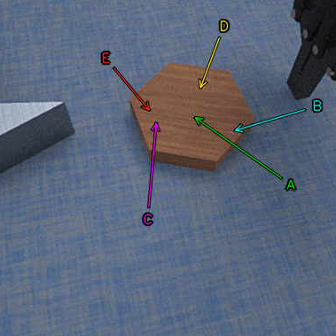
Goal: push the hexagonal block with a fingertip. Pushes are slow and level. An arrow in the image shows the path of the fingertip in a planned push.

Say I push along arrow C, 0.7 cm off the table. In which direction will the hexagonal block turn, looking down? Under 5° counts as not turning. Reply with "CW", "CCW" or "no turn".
CW
